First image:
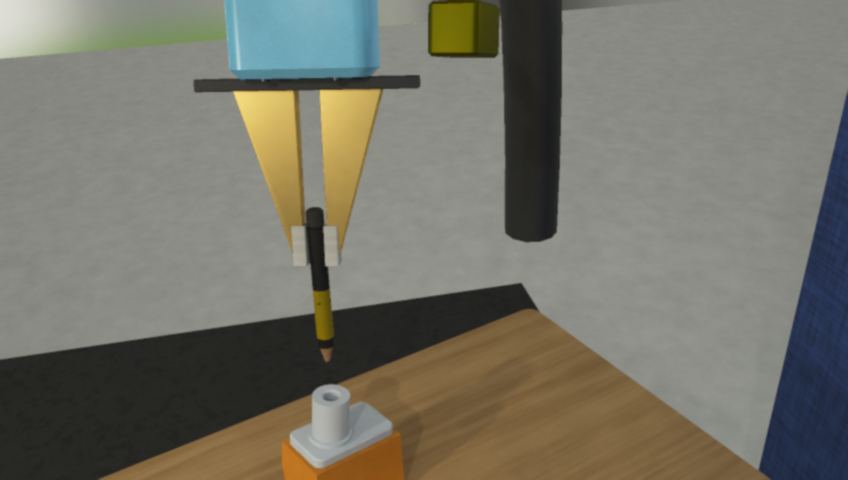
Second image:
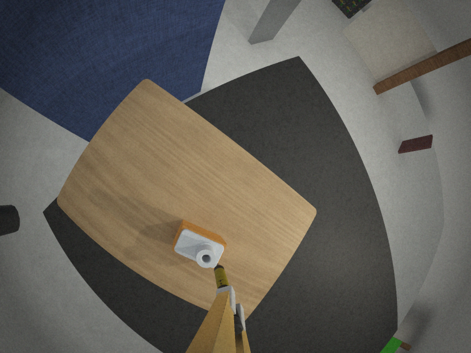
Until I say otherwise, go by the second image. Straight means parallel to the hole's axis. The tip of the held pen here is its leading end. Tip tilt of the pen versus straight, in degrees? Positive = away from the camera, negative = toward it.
-5.2°
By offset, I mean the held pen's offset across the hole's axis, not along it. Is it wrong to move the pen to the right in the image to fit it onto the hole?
Yes
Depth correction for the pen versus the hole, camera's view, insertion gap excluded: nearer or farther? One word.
farther
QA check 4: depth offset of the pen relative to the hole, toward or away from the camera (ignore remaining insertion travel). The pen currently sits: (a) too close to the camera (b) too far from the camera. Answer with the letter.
a
